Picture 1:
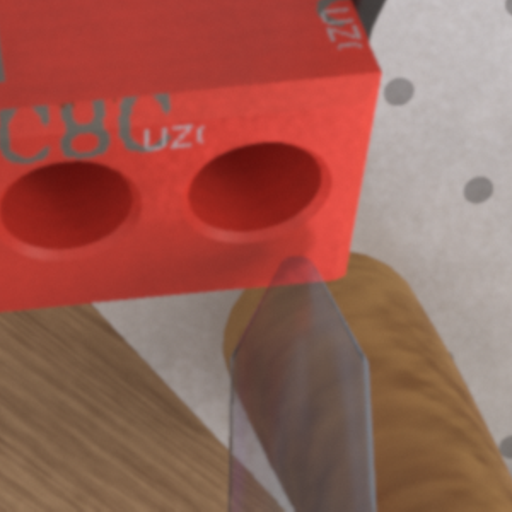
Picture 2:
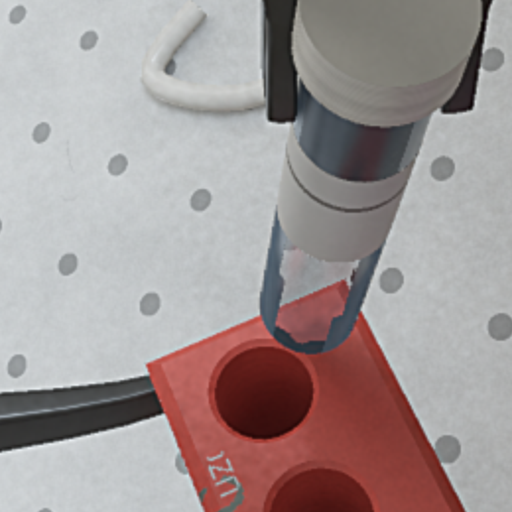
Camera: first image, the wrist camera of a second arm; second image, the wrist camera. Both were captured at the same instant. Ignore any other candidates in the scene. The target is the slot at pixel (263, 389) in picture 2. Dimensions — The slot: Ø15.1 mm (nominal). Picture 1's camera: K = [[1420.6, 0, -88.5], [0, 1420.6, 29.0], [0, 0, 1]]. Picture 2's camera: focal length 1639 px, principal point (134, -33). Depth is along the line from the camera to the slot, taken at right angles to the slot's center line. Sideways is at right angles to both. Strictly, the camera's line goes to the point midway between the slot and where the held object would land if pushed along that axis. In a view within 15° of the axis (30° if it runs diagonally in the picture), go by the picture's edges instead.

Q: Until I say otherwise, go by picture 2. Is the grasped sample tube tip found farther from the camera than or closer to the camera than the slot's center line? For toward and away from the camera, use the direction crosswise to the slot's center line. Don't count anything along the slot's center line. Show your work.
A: Picture 2: tip at (301, 331), slot at (263, 389)
Picture 1: tip at (297, 264), slot at (256, 194)
Let g be the gap along the axis, d the offset away from picture 2's camera, and s the offset to the right in picture 2
s ≈ 7.8 mm
In picture 2 it looks 6.7 mm out along the axis: 0.43 g + 0.9 d - 0.03 s = 6.7
In picture 1 it looks 8.9 mm out along the axis: 0.77 g + 0.28 d + 0.57 s = 8.9
Solving: g = 3.6 mm, d = 6.0 mm
So: farther

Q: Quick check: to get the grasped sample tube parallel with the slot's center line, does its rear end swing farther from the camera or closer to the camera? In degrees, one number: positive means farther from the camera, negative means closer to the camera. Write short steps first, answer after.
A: Tip at (301, 331)
50 mm back along its center line: (333, 213)
If it were straight, that would be at (261, 152)
The difference has a component of 69.9 px closer to the camera
At about 6.79 px/mm, that's 69.9 / 6.79 = 10.3 mm
Its rear end leans asin(10.3 / 50) = 12° that way, so its tip points farther from the camera
So: 12

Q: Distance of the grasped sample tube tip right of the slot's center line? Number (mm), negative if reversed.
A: 7.8
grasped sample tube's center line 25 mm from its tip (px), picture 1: (300, 470)
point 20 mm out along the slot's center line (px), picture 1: (302, 341)
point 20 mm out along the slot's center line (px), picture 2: (246, 328)
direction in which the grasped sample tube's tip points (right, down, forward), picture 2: [0.01, 0.49, 0.87]
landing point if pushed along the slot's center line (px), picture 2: (304, 342)
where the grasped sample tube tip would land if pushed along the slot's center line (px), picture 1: (289, 240)

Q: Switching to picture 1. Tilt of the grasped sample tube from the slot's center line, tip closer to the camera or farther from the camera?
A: closer

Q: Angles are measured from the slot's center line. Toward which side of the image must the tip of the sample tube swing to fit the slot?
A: Left

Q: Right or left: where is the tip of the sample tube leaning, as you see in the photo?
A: right

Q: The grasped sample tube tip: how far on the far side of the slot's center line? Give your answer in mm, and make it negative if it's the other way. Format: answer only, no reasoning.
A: 9.6
